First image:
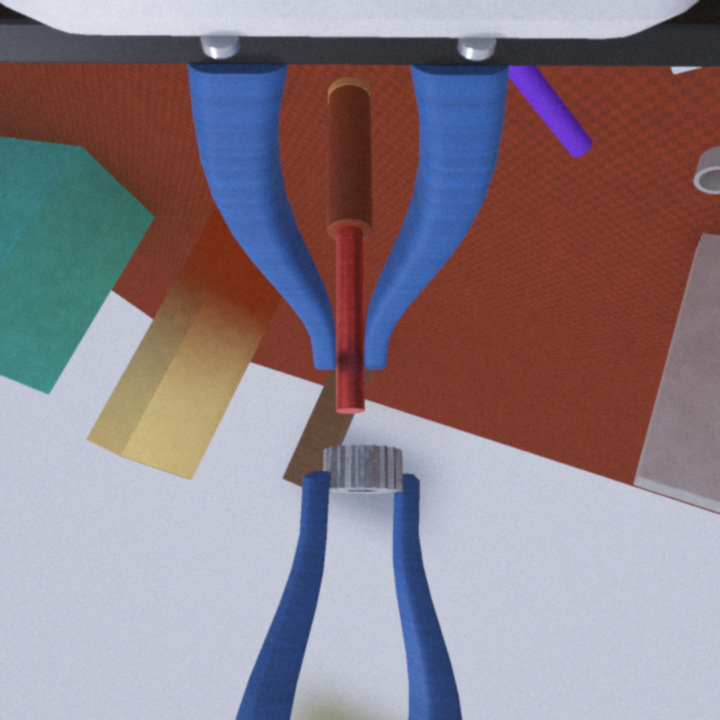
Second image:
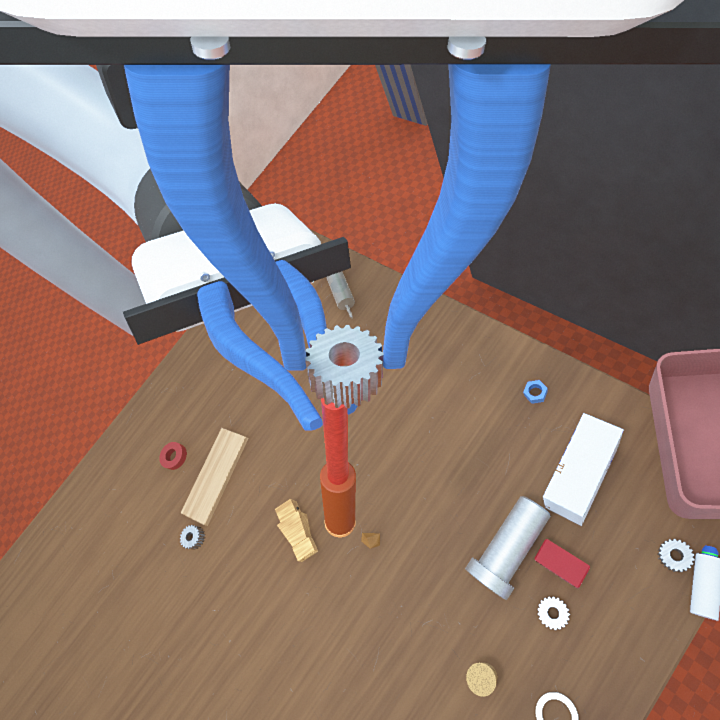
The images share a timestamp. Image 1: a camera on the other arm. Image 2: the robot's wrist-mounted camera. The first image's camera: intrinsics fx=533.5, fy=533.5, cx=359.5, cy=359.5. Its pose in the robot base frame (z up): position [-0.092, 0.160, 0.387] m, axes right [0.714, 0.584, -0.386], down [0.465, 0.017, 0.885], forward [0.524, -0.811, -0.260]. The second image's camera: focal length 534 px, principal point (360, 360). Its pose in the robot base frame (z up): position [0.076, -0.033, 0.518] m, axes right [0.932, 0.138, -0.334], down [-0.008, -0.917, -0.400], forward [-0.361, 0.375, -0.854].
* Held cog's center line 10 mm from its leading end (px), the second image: (344, 358)
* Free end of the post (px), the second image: (334, 398)

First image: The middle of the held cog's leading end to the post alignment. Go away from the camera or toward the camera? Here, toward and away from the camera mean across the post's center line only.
Toward

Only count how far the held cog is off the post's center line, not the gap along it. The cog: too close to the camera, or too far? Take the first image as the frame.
Too far
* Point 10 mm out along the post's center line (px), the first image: (350, 443)
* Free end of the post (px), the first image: (350, 411)
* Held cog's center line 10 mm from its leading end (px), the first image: (362, 483)
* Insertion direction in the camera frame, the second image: [-0.01, 0.60, 0.80]
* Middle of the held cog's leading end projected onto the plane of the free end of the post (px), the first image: (362, 411)
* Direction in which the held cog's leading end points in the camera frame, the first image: [0.00, -0.95, 0.31]
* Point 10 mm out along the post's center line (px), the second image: (333, 382)
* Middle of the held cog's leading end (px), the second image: (345, 377)
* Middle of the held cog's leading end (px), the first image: (362, 450)
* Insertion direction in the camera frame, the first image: [-0.01, -0.96, 0.28]

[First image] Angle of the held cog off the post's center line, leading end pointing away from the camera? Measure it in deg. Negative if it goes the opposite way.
2

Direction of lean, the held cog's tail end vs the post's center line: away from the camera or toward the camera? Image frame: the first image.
Toward
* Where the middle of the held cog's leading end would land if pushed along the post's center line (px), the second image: (346, 397)
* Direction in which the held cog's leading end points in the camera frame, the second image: [0.02, 0.62, 0.79]
